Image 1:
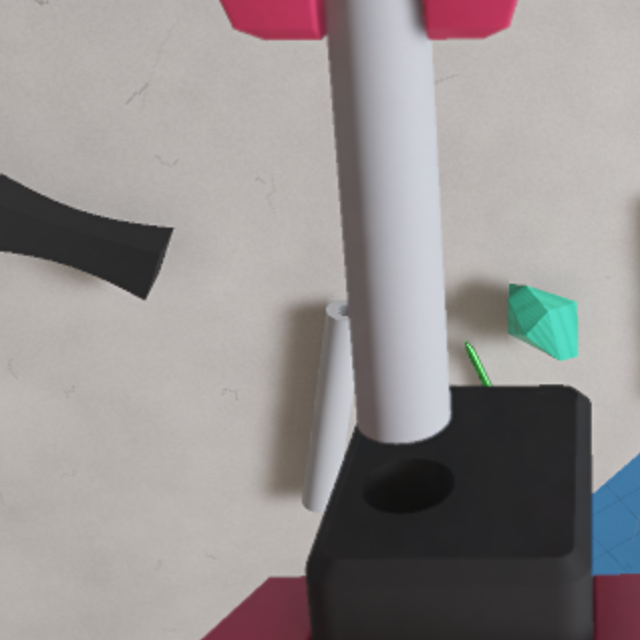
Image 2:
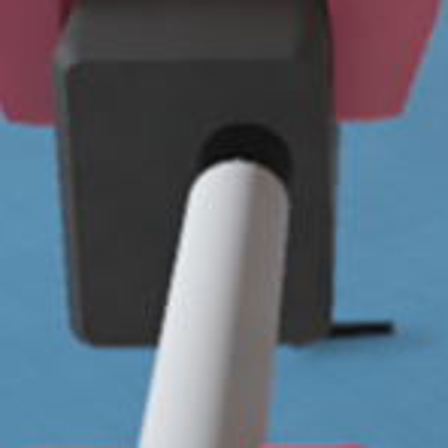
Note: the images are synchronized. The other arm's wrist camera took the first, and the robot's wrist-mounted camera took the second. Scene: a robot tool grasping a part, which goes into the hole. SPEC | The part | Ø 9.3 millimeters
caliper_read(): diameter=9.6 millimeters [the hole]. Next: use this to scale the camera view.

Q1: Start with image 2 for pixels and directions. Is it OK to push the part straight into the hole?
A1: Yes. It's lined up and straight, so push it straight in.
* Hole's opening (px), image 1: (408, 485)
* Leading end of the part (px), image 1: (403, 417)
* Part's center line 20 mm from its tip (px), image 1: (392, 233)
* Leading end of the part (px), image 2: (239, 206)
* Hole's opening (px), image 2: (245, 166)
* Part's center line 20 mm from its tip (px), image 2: (221, 328)
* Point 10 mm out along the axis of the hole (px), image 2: (237, 217)
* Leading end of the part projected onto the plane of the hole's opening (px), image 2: (245, 166)
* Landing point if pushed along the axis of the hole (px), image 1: (408, 485)
